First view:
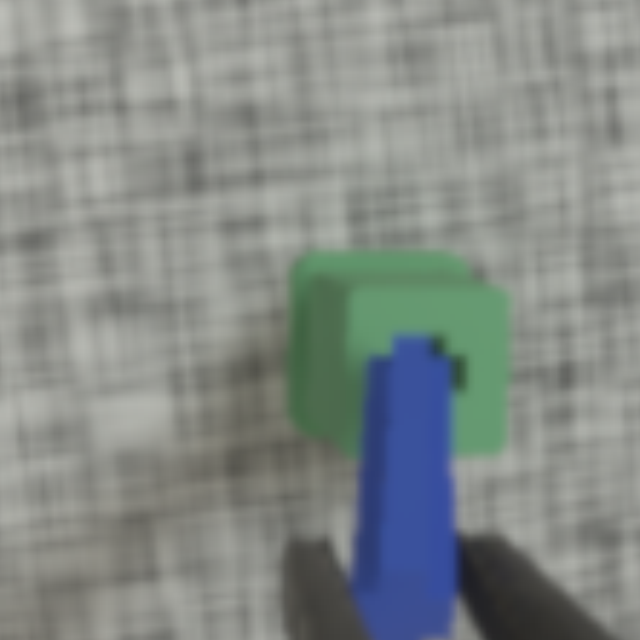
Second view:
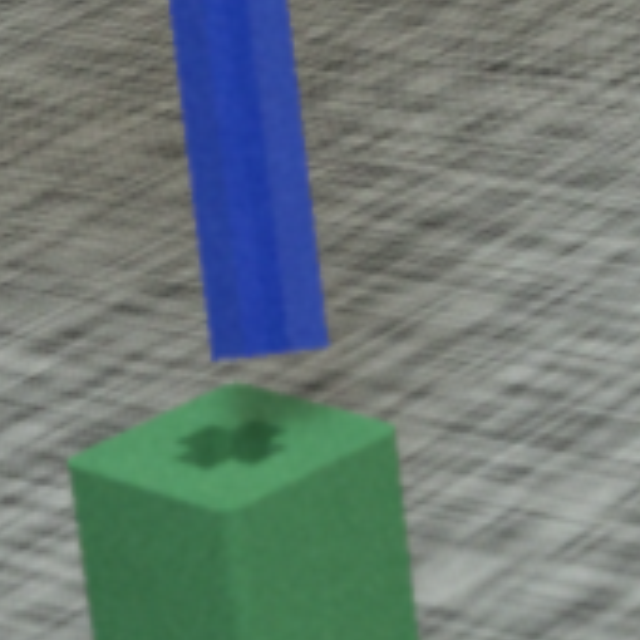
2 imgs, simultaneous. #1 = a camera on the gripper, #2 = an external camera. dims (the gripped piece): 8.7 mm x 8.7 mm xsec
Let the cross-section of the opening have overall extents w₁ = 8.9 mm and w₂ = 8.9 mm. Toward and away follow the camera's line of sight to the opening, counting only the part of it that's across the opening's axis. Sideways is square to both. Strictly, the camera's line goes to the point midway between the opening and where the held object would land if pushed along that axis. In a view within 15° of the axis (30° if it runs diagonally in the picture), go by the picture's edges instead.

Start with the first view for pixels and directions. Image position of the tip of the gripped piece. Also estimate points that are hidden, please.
[407, 372]
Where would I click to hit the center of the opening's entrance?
[428, 374]
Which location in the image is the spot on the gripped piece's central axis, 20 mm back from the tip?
[405, 459]
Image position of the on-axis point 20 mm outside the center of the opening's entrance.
[481, 406]
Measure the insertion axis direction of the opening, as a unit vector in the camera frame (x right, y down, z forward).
[0.00, -0.08, 1.00]
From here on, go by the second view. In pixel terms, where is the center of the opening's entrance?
[231, 444]
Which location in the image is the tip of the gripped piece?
[270, 354]
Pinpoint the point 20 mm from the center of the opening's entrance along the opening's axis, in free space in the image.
[200, 201]
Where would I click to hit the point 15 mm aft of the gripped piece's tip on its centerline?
[247, 160]
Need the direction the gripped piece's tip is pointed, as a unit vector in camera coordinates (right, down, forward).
[0.12, 0.99, 0.01]
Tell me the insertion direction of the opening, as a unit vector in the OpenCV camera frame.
[0.11, 0.93, 0.36]
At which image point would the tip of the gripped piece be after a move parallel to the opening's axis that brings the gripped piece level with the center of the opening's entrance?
[280, 429]
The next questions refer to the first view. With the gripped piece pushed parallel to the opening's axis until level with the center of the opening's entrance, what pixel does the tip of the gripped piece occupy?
[393, 363]
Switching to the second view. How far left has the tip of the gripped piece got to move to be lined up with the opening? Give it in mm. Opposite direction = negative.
4
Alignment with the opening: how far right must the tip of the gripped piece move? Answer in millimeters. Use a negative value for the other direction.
-4
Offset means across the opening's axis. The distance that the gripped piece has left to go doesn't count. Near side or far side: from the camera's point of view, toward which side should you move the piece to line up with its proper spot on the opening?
Near side
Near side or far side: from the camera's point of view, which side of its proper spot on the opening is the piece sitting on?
Far side
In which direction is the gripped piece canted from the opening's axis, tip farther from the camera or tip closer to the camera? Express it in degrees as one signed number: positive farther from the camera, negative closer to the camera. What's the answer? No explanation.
-21
